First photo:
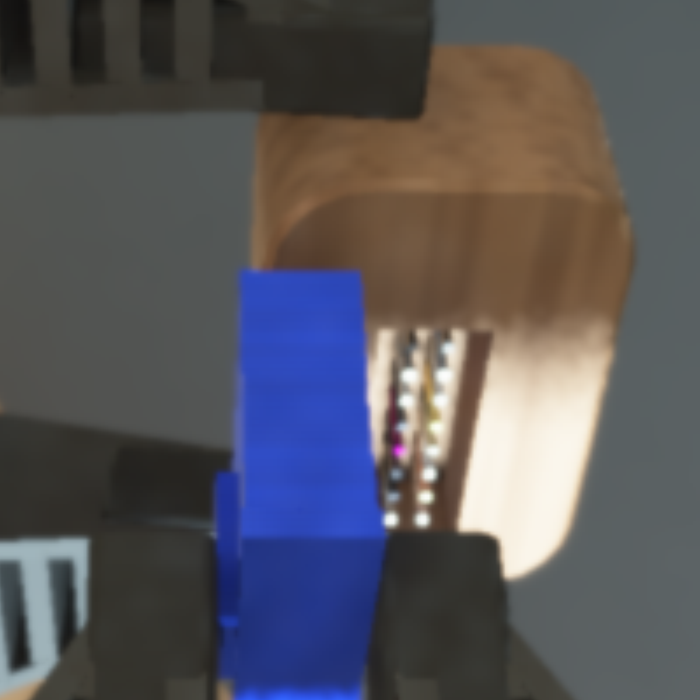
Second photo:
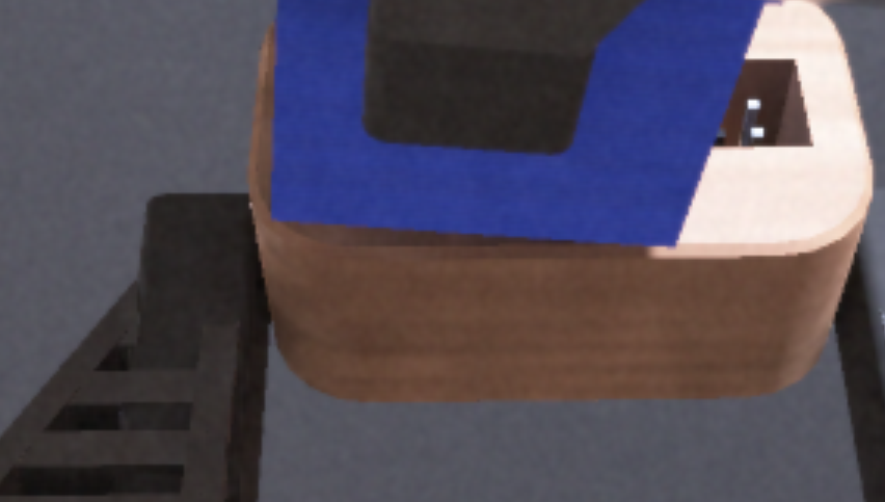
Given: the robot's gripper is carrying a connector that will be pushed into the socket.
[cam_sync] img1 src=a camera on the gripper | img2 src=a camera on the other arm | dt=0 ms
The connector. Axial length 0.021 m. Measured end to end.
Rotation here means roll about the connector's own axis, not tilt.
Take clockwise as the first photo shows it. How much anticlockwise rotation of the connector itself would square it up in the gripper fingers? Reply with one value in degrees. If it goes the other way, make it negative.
0.0
